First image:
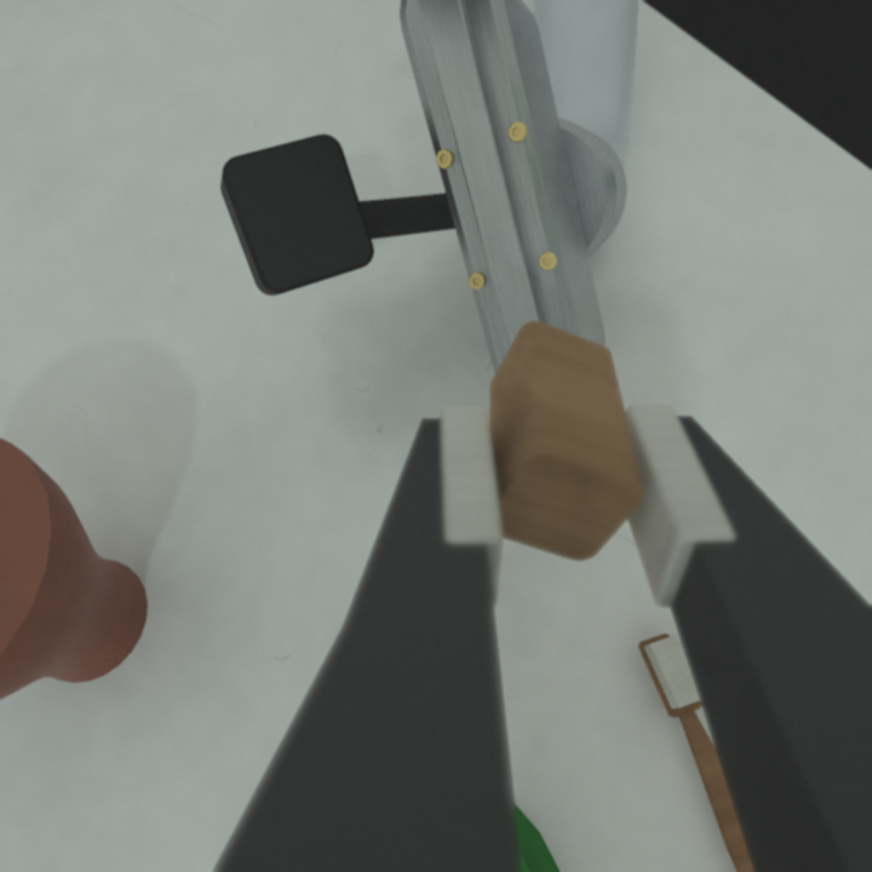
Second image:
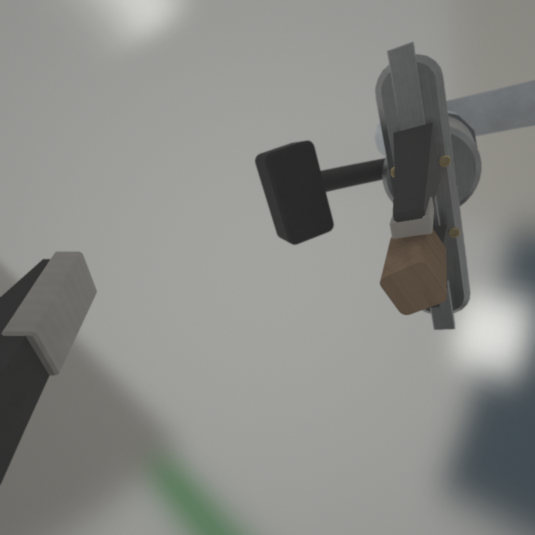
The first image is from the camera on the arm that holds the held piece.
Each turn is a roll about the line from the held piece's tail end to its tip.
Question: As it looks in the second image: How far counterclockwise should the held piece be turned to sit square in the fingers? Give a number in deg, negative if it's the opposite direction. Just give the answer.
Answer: -21

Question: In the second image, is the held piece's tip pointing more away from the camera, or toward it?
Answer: Toward

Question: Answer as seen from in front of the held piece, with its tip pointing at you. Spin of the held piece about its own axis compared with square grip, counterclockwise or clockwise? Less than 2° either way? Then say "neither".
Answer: Counterclockwise

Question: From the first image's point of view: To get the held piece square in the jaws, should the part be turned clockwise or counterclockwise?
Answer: Counterclockwise

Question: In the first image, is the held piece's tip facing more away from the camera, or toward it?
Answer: Away
